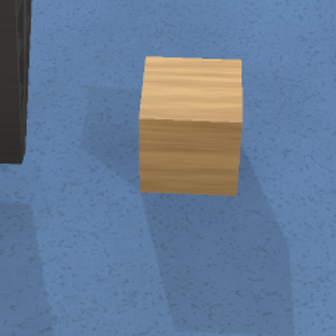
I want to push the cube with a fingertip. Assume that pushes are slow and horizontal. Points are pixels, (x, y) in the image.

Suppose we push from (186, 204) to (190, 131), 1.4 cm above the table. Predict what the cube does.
It slides along with almost no turn.
